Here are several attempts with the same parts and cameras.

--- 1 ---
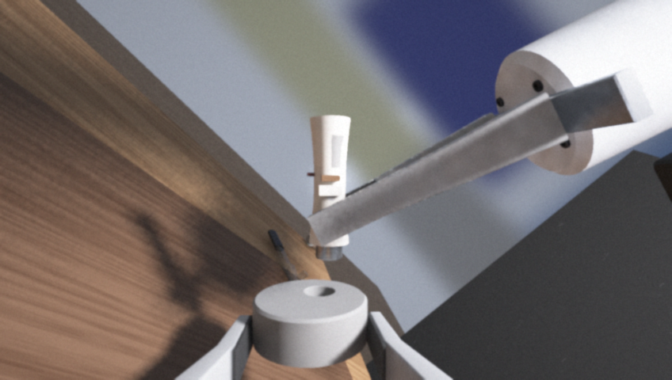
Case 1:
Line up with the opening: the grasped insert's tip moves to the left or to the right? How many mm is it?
Left, 4.2 mm

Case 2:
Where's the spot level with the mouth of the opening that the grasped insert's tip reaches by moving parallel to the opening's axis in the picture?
(328, 290)

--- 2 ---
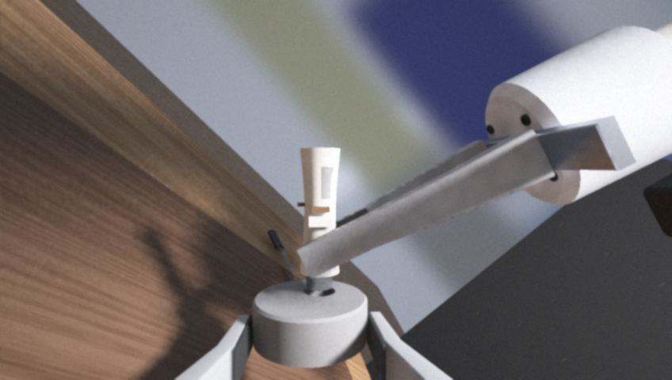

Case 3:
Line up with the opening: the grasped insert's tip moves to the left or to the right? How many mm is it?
0.0 mm

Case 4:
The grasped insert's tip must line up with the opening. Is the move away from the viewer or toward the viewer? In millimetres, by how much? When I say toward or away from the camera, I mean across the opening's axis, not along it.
0.0 mm

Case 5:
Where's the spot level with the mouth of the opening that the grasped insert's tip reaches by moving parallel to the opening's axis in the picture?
(319, 290)

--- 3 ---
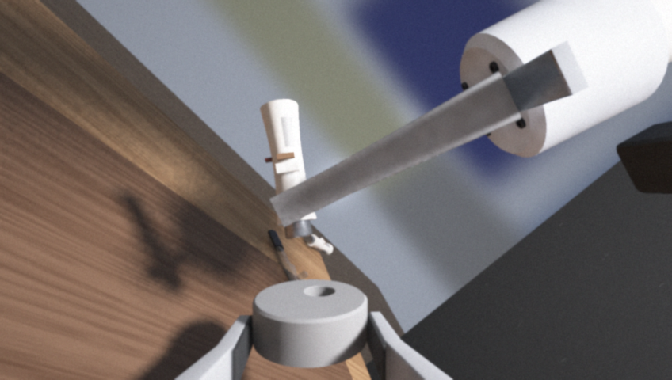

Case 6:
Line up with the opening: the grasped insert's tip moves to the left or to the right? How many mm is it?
Right, 9.4 mm

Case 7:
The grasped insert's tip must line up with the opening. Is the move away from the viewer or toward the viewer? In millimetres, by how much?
Toward, 1.5 mm

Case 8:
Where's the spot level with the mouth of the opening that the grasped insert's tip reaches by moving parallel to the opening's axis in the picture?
(299, 290)

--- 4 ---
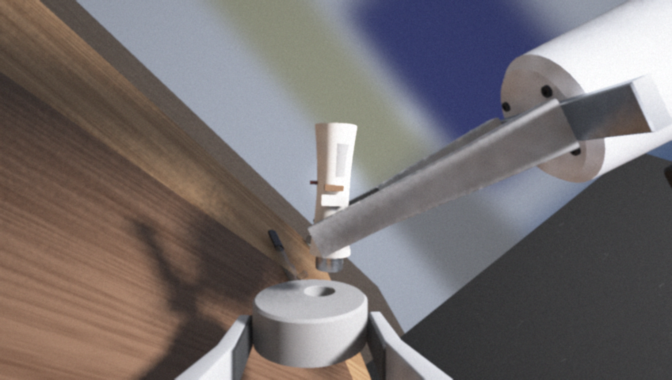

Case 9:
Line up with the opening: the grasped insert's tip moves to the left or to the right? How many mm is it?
Left, 4.2 mm

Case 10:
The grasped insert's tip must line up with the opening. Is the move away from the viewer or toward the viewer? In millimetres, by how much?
Away, 5.1 mm

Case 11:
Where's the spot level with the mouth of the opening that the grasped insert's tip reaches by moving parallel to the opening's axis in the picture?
(328, 294)

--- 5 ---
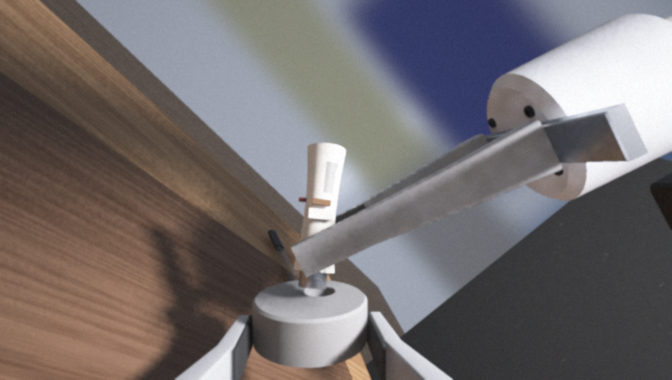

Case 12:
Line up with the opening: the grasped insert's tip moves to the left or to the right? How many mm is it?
Right, 3.3 mm

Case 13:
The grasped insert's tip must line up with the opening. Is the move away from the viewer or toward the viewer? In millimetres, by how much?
Away, 8.9 mm

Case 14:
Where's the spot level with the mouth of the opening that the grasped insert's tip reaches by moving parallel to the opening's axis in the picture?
(312, 298)

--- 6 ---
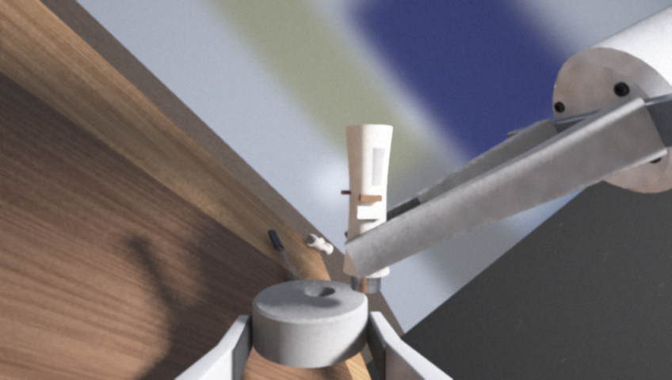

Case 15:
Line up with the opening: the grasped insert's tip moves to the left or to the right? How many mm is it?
Left, 19.8 mm

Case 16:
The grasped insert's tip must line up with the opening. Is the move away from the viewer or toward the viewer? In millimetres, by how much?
Away, 22.5 mm

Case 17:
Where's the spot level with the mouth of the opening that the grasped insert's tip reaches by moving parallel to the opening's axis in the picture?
(365, 310)

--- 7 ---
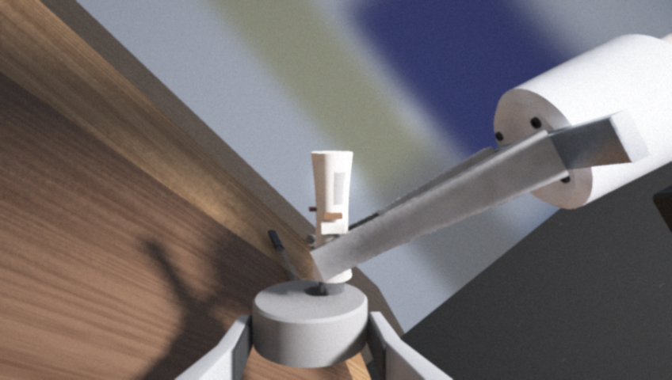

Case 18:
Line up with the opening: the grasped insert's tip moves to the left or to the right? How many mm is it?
Left, 5.7 mm

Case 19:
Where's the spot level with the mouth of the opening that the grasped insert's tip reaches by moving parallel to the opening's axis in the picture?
(331, 290)

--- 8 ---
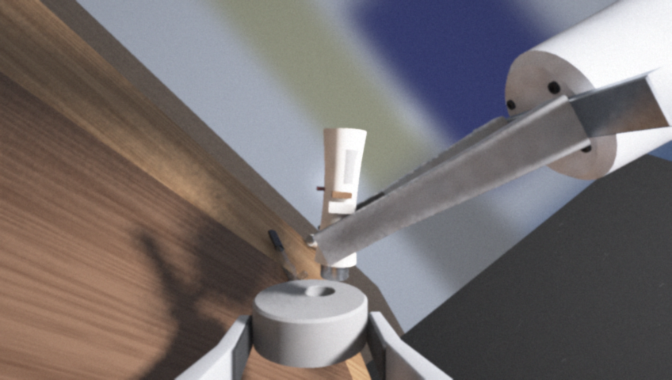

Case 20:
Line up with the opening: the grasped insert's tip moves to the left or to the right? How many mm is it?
Left, 6.5 mm

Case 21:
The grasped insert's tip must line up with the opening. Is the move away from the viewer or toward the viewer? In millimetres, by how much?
Away, 9.1 mm

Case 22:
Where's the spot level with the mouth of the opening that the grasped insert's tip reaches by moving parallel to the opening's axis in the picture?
(333, 298)
